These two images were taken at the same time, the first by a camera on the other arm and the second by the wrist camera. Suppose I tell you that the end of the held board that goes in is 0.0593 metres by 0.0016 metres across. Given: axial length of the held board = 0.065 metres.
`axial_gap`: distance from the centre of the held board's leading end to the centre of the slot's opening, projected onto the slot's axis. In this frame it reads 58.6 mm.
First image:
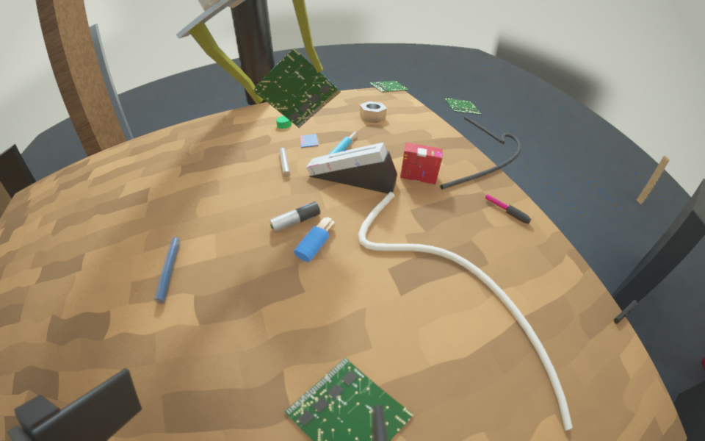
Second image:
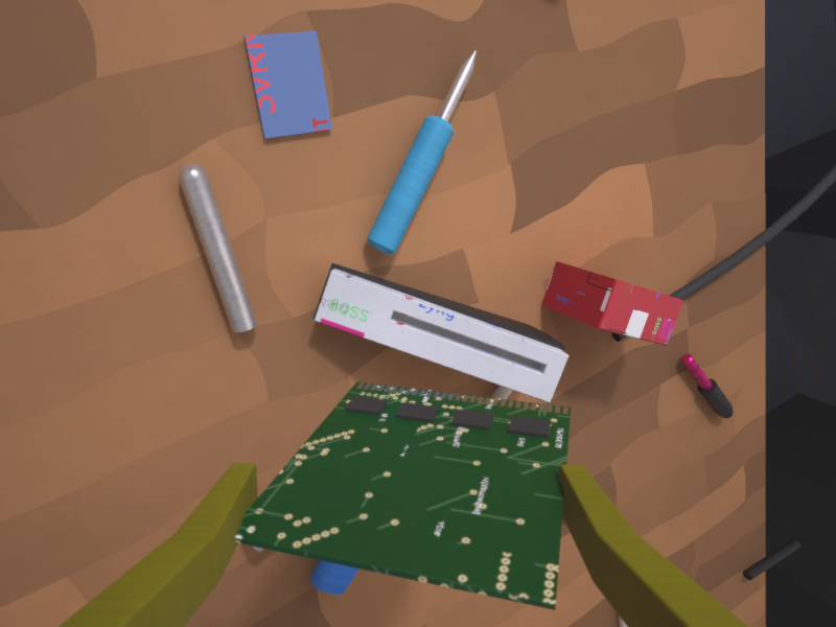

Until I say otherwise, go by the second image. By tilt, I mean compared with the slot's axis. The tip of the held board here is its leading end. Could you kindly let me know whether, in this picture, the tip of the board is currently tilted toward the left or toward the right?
The tip is tilted toward the right.

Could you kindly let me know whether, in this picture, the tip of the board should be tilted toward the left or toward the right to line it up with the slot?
The tip should be tilted toward the left.

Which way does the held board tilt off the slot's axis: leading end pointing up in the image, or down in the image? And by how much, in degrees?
Up, 11°

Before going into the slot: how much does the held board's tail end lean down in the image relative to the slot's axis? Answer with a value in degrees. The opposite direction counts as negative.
11

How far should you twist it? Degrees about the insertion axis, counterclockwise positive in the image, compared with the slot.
-19

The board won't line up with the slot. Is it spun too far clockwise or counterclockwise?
It's spun 19° too far counterclockwise.

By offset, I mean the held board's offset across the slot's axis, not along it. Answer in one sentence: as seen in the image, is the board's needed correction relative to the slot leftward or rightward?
Its needed correction is rightward.

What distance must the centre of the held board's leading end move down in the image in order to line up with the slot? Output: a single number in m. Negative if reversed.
-0.0031
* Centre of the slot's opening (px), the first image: (350, 152)
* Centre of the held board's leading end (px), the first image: (319, 110)
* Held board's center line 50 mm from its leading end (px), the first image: (283, 78)
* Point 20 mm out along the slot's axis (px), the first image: (343, 137)
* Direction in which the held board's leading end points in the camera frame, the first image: [0.64, 0.46, 0.62]
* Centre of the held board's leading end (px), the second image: (458, 396)
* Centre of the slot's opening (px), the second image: (469, 343)
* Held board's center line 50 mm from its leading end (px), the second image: (403, 514)
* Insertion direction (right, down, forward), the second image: [-0.04, -0.14, 0.99]
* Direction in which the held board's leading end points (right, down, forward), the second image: [0.28, -0.33, 0.90]
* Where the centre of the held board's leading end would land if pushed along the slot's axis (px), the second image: (441, 351)
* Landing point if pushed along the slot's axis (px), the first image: (342, 157)

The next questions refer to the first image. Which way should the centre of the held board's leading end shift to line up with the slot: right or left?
Right

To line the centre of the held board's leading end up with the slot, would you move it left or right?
Right
